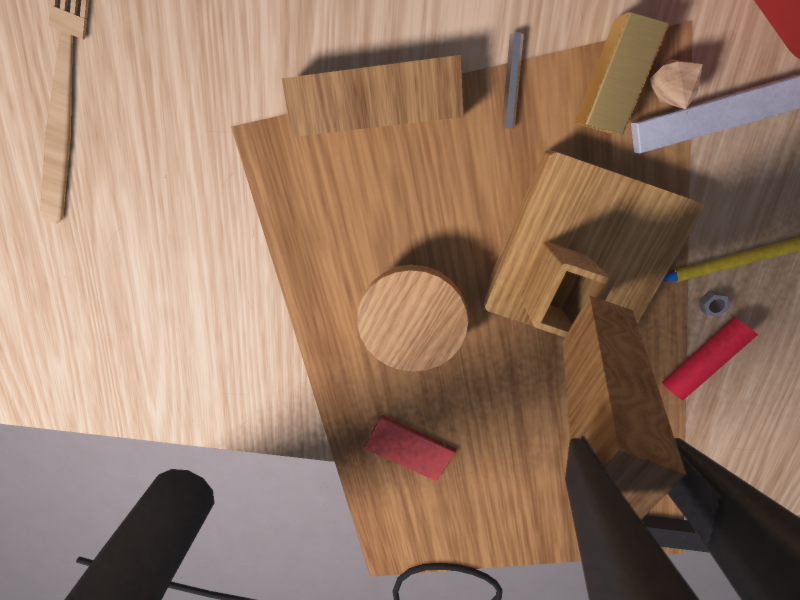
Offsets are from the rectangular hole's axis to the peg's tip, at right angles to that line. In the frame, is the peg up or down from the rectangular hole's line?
It's down from the line in the frame.
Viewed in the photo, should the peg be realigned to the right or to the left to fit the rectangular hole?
Left
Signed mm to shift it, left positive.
9 mm
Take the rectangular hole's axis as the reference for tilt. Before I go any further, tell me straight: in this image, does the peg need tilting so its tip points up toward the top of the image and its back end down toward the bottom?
No
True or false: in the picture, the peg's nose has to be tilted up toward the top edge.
False
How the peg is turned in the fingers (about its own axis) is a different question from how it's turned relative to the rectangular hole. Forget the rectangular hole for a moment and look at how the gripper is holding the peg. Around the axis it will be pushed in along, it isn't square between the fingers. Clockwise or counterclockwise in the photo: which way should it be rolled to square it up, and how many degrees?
counterclockwise, 15 degrees
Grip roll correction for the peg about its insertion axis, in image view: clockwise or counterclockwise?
counterclockwise
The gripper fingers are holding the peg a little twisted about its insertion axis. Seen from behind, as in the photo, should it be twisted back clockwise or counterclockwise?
Counterclockwise
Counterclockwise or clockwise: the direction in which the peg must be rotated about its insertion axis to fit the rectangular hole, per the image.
clockwise
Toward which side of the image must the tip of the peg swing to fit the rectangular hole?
Left
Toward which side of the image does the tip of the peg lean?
Right
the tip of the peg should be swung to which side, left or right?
left
